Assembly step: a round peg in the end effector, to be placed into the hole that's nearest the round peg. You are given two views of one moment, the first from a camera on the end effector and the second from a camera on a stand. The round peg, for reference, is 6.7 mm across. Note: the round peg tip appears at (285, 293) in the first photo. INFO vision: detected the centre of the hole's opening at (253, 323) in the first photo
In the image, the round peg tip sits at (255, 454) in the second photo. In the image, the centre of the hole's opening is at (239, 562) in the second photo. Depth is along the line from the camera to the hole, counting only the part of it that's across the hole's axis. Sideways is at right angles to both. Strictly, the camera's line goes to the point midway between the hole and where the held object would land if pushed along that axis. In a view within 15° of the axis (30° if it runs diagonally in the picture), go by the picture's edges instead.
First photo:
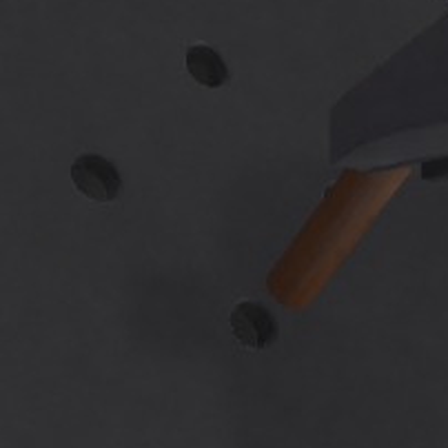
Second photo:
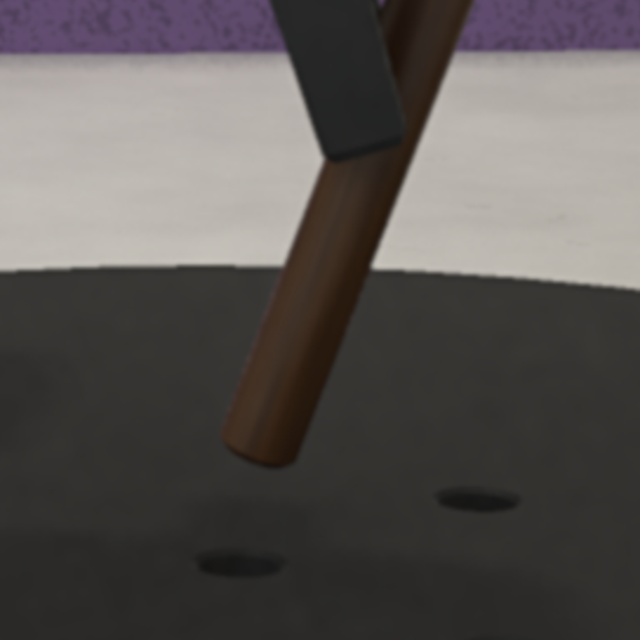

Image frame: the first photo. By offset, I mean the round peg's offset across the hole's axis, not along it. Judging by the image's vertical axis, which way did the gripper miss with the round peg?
Up
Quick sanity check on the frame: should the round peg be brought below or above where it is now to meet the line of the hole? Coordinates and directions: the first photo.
Below
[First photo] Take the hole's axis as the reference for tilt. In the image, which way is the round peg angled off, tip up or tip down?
Tip down
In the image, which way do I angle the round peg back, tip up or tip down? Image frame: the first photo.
Tip up
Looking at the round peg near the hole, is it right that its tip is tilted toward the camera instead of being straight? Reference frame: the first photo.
Yes
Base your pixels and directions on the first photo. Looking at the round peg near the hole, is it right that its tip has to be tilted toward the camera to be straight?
No
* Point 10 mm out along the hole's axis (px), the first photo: (290, 298)
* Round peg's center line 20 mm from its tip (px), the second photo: (340, 232)
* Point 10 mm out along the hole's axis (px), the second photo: (242, 445)
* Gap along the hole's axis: 9 mm
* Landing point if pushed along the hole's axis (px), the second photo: (252, 562)
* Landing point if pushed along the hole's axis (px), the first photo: (251, 316)
